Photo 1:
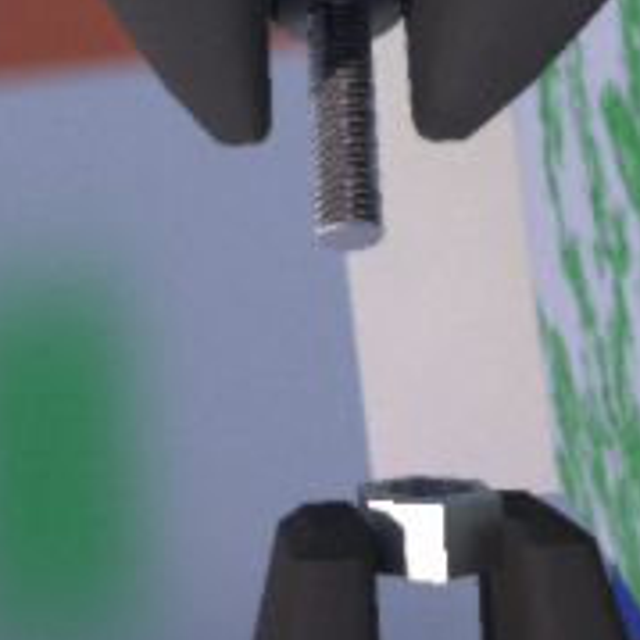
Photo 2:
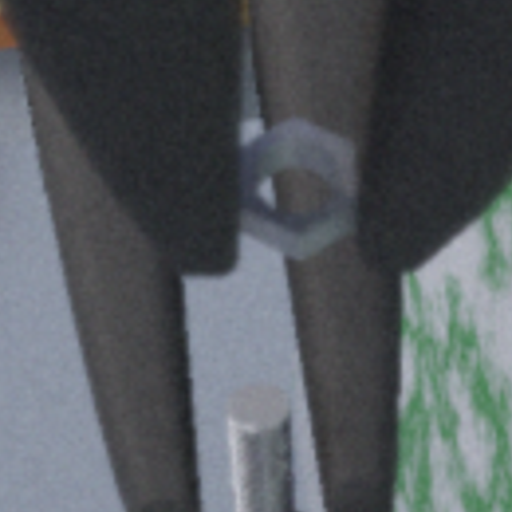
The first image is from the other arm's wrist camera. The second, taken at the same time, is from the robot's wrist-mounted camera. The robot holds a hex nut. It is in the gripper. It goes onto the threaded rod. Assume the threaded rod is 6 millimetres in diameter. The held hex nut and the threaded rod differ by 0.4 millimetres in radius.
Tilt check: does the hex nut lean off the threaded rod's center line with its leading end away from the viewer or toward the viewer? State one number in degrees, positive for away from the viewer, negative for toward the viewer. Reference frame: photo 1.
-23
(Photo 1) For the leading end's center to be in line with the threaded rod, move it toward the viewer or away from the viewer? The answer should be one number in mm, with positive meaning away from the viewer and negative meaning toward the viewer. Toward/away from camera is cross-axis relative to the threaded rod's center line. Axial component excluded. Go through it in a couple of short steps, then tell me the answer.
Photo 1: leading end at (427,487), threaded rod at (349,238)
Photo 2: leading end at (296,202), threaded rod at (258,405)
Let g be the gap along the axis, d the offset away from photo 1's camera, and s the offset to the right in photo 1
s ≈ 4.9 mm
In photo 1 it looks 18.1 mm out along the axis: 0.92 g + 0.39 d - 0.01 s = 18.1
In photo 2 it looks 16.6 mm out along the axis: 0.67 g - 0.74 d + 0.09 s = 16.6
Solving: g = 20.9 mm, d = -2.9 mm
Answer: 2.9
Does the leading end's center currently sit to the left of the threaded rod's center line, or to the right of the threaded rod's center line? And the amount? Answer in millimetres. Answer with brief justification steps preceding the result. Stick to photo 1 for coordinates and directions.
Leading end at (427,487), threaded rod at (349,238)
Gap along the axis ≈ 20.9 mm
Pushed straight on, it lands at (407,221)
Its miss has a component of 59.0 px to the right
Scale that way ≈ 12.14 px/mm
Offset = 59.0 / 12.14 = 4.9 mm
Answer: right, 4.9 mm
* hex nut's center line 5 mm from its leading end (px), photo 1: (429,560)
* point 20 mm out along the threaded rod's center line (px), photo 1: (361,487)
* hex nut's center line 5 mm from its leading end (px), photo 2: (296,175)
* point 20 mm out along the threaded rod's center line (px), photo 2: (246,242)
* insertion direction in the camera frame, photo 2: [0.04, 0.79, 0.61]
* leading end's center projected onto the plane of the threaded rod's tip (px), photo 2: (303,373)
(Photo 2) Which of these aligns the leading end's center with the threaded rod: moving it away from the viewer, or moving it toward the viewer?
toward
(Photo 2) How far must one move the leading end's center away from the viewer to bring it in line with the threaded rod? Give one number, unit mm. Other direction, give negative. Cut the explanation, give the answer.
-3.7
